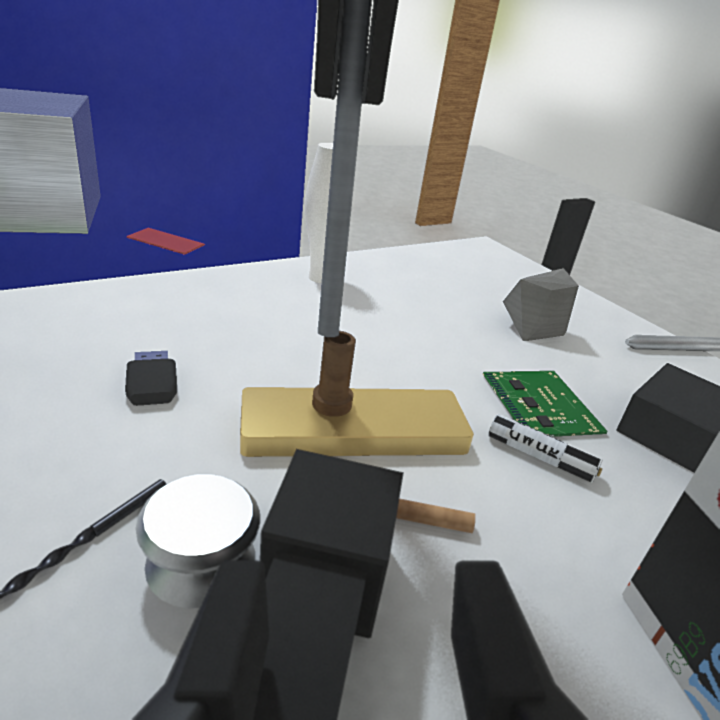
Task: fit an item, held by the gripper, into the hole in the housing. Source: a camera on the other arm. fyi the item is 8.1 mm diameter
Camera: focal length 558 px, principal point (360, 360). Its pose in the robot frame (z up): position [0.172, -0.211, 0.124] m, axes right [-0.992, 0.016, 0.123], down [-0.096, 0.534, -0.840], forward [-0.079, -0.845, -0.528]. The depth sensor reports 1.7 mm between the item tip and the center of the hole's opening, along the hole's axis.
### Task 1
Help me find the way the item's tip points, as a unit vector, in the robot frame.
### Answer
[-0.01, 0.15, -0.99]
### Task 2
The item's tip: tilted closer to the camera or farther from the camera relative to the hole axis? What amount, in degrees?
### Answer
Closer, 8°
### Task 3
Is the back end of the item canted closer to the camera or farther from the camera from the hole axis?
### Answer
Farther
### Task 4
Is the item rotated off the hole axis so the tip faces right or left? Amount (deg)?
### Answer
Right, 1°
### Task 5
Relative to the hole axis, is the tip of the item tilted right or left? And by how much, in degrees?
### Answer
Right, 1°
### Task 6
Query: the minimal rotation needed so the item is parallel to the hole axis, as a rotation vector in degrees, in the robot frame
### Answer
[-8, -1, 0]
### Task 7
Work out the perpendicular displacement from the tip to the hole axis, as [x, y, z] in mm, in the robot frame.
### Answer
[-4.7, -0.1, 0.0]
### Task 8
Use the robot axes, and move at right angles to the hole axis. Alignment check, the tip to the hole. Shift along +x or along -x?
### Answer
-x
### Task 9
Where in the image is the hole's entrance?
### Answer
(340, 338)
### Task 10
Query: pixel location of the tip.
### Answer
(328, 333)
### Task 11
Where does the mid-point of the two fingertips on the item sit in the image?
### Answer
(348, 99)
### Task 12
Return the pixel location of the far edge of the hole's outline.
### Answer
(340, 332)
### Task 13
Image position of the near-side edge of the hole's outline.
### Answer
(339, 343)
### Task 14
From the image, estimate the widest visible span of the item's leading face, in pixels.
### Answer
22 px
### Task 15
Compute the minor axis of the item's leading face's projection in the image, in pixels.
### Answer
8 px
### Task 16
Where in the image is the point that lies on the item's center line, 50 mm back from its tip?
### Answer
(340, 196)
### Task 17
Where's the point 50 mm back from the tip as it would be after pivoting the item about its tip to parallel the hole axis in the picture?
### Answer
(342, 200)
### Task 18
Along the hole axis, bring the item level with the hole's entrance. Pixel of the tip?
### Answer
(327, 337)
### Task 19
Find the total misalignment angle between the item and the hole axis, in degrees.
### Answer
8°
